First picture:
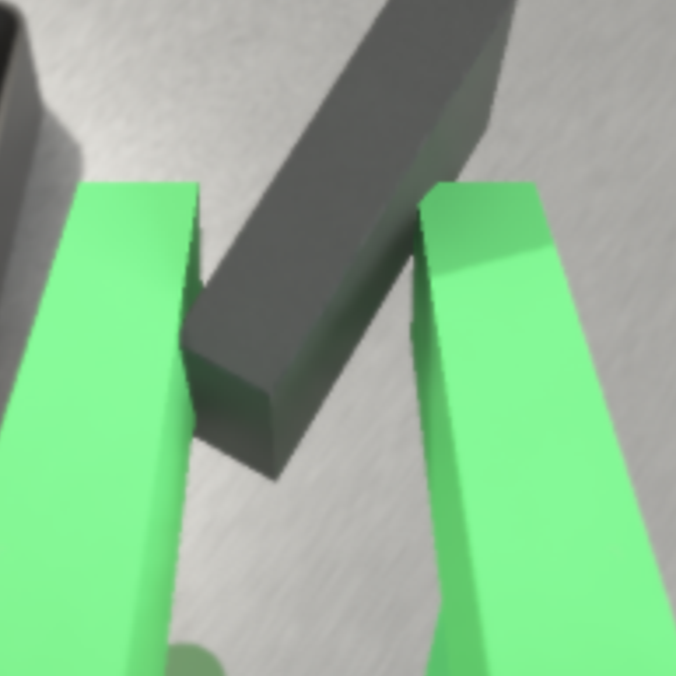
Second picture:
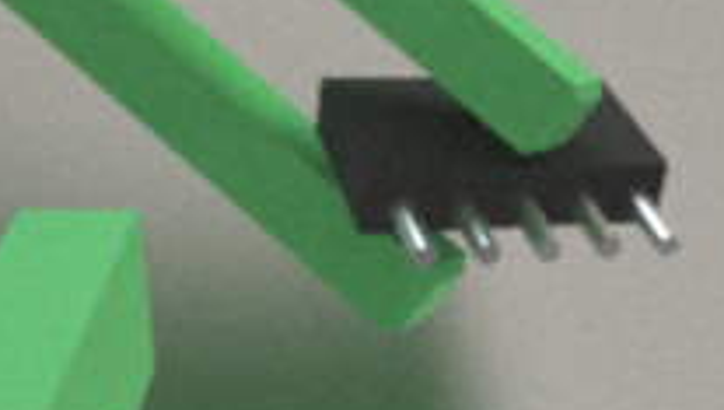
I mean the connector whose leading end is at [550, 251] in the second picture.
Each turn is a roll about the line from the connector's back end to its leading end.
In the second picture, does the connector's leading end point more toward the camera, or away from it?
Toward
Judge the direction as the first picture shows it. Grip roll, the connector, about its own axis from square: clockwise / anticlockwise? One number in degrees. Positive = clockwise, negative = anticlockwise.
29.9
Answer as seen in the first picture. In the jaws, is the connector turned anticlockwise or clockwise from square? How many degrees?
Clockwise, 29.9 degrees
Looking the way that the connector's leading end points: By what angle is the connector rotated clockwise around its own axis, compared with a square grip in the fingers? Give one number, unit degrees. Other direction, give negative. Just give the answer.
29.9
